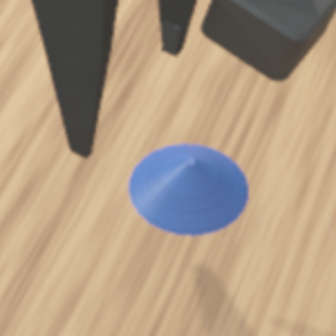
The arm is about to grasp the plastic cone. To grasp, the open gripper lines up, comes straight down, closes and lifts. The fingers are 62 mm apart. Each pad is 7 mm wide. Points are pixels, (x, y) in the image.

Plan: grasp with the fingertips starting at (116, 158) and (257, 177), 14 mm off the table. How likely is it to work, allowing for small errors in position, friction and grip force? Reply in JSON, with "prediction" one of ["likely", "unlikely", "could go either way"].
{"prediction": "unlikely"}
